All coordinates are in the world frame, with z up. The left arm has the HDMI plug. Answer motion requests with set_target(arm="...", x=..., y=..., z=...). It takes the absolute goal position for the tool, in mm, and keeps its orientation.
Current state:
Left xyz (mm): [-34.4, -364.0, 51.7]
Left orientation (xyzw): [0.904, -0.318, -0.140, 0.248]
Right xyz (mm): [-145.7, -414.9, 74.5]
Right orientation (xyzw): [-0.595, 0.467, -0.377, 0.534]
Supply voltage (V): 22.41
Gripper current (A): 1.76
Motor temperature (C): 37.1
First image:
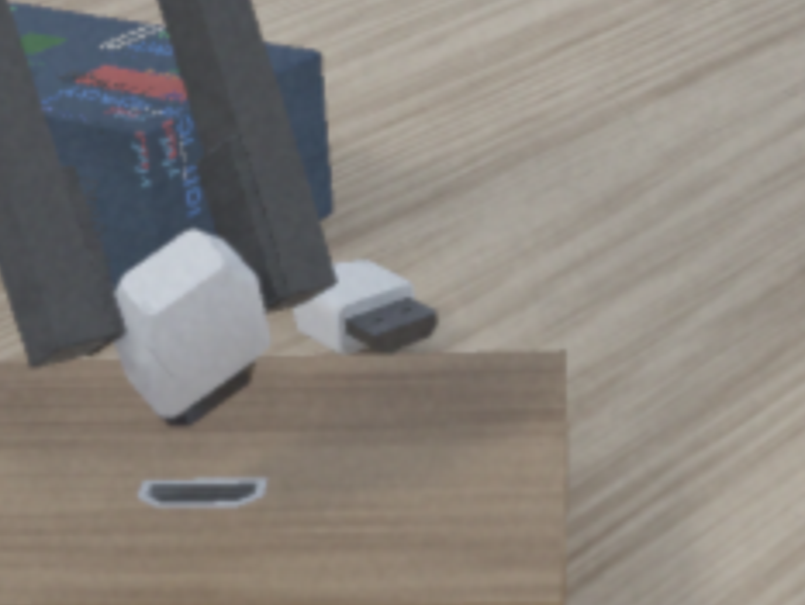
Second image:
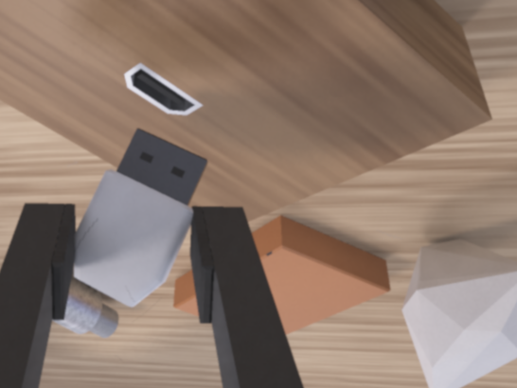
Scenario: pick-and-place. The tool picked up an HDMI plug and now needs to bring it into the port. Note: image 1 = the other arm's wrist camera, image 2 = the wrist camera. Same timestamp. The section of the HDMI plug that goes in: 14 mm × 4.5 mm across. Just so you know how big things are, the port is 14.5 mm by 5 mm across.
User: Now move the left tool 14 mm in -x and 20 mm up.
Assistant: set_target(arm="left", x=-48.4, y=-364.0, z=71.7)
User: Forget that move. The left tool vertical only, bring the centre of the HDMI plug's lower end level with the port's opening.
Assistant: set_target(arm="left", x=-34.4, y=-364.0, z=38.8)
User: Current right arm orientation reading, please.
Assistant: [-0.595, 0.467, -0.377, 0.534]
